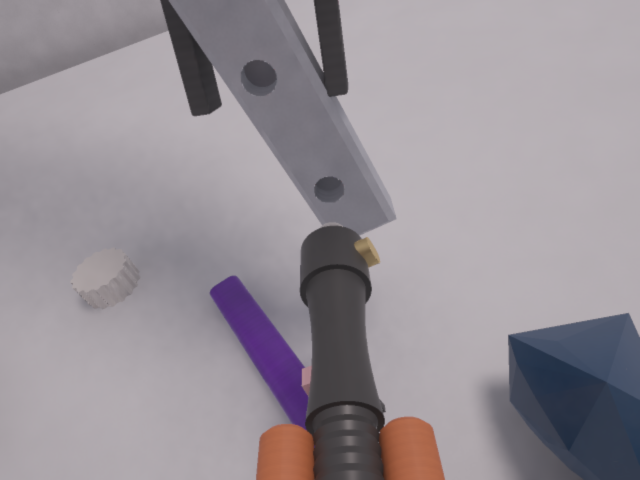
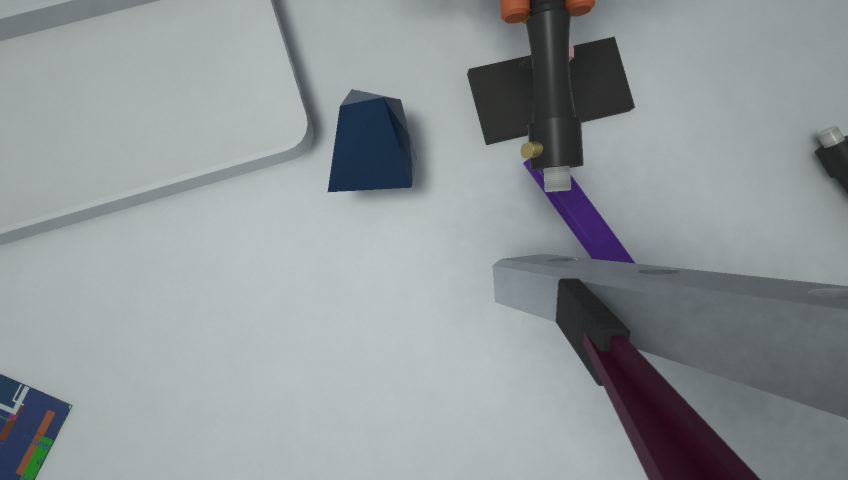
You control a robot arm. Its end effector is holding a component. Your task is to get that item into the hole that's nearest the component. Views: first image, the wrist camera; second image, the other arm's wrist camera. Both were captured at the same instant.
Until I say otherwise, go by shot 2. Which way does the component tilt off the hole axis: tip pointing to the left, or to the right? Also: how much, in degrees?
0 deg
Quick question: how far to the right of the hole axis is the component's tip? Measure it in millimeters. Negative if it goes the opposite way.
0.1
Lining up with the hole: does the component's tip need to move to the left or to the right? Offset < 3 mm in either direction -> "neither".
neither
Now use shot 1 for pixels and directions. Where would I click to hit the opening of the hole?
[329, 190]
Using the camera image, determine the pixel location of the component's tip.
[331, 234]
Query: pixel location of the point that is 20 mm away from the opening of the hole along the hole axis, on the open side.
[332, 227]
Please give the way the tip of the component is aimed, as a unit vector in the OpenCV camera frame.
[-0.02, -0.61, 0.79]
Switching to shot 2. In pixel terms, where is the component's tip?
[557, 191]
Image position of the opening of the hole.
[561, 259]
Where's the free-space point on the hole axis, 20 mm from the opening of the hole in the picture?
[557, 199]
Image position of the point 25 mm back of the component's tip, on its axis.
[553, 114]
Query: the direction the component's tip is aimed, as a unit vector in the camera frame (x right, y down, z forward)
[0.08, 1.00, 0.06]
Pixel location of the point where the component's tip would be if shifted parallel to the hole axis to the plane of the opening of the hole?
[561, 259]
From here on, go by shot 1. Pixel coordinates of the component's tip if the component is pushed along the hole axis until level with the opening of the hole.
[328, 191]
